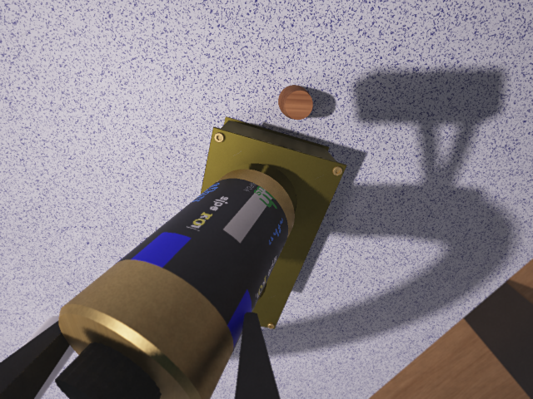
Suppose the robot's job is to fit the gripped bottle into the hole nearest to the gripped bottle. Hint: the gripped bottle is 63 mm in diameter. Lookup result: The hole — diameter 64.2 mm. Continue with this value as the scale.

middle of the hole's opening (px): (255, 203)
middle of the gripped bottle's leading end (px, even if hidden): (253, 208)
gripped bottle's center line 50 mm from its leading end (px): (218, 252)
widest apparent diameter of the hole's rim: 83 px
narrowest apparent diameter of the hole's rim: 74 px
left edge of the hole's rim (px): (213, 199)
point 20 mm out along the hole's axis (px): (254, 215)
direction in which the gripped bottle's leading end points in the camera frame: [0.36, -0.48, 0.80]
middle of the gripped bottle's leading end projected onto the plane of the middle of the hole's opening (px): (254, 200)
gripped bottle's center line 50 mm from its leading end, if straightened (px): (249, 250)
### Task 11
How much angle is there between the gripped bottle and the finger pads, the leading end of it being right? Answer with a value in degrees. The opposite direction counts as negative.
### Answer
21
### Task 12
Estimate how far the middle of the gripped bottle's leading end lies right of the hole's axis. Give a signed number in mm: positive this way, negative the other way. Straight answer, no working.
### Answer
-1.1
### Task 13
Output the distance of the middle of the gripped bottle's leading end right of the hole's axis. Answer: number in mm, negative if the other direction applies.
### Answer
-1.1
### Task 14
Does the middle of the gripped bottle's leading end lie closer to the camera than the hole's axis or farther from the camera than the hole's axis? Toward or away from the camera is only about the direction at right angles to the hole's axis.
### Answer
closer
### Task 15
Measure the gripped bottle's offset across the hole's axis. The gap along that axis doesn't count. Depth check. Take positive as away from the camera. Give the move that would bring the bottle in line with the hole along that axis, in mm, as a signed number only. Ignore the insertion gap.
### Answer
+1.9
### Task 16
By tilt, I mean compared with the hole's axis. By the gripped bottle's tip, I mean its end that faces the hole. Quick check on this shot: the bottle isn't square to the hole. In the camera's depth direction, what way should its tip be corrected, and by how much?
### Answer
Away from the camera, 8°
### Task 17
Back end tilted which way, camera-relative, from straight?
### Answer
Away from the camera.
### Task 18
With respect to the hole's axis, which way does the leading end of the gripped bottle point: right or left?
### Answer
right
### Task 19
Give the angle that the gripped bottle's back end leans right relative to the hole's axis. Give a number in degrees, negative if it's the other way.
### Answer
-20
